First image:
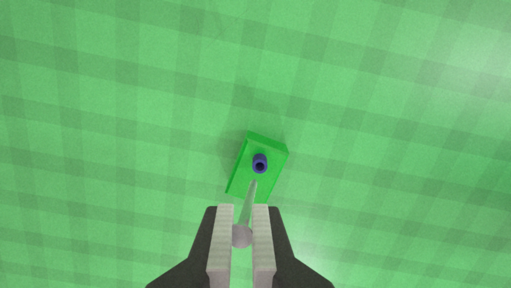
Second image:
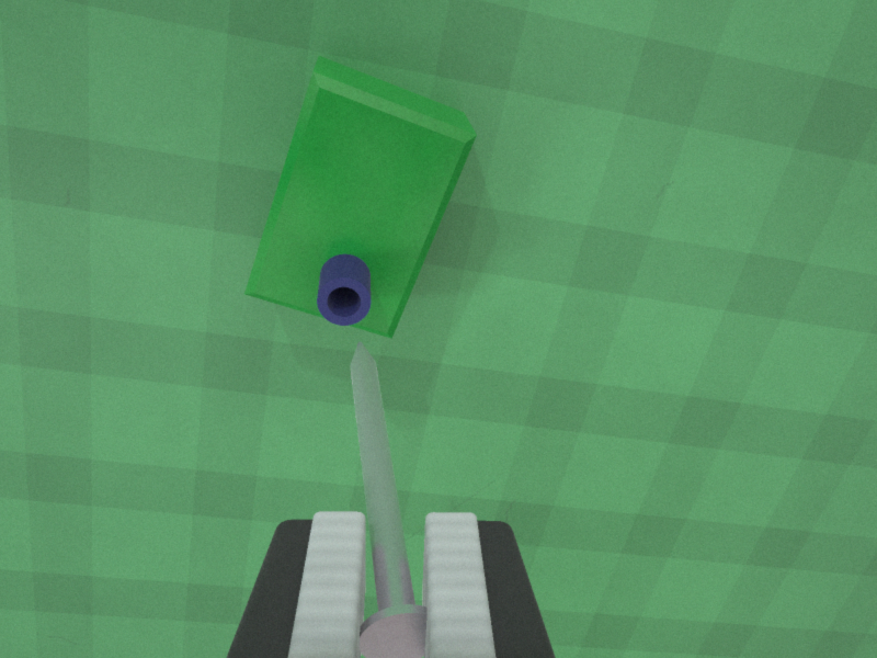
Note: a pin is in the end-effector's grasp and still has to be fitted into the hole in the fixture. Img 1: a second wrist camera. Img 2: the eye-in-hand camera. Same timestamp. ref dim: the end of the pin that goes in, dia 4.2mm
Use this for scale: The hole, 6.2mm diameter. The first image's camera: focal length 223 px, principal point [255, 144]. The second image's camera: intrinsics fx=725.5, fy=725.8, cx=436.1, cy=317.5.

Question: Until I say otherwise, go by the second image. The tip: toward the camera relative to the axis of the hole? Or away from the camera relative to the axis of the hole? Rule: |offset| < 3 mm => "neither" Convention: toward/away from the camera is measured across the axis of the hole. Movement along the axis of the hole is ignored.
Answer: neither
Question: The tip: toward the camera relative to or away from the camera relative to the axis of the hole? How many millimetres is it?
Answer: toward, 1 mm
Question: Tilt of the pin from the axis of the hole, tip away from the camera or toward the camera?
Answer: toward
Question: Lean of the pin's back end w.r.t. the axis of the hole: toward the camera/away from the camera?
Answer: away
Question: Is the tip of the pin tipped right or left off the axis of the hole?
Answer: left
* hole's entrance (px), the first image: [259, 166]
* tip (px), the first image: [254, 179]
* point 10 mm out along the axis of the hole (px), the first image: [259, 173]
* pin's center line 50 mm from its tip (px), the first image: [241, 230]
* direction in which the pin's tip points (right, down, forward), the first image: [0.09, -0.21, 0.97]
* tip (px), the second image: [360, 343]
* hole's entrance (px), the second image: [344, 302]
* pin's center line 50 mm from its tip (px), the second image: [397, 610]
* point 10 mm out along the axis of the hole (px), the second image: [342, 327]
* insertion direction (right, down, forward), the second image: [-0.09, -0.46, 0.88]
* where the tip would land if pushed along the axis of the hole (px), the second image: [360, 299]
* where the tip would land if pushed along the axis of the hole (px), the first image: [255, 167]
